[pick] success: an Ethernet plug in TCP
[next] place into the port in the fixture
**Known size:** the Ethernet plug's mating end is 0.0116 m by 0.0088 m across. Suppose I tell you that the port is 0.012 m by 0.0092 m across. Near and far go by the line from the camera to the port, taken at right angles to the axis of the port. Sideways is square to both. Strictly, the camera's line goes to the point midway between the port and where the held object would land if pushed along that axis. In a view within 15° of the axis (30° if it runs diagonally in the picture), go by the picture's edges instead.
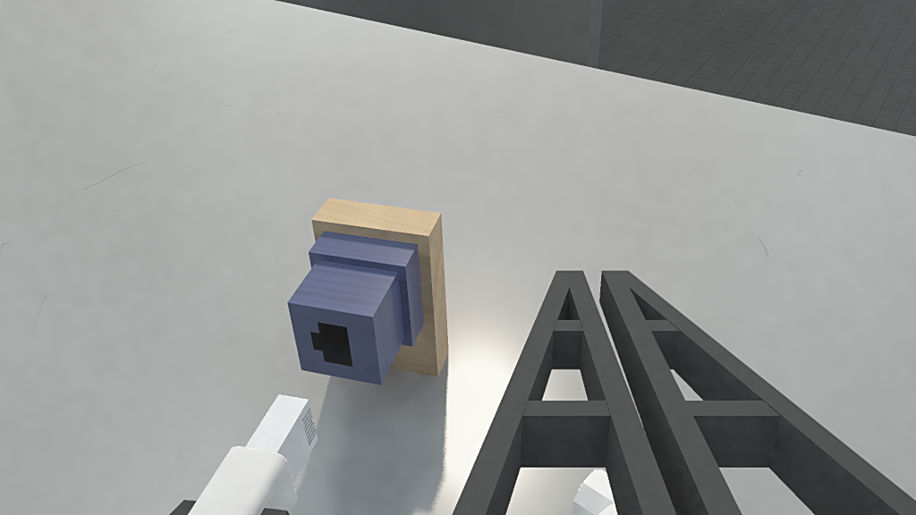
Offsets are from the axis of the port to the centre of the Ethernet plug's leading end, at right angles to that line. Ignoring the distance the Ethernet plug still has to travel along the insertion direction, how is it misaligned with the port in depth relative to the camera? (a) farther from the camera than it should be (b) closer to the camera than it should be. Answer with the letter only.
a
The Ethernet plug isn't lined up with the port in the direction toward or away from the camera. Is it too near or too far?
Too far
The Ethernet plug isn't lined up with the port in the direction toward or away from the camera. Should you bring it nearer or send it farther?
Nearer
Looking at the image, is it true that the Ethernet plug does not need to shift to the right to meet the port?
Yes
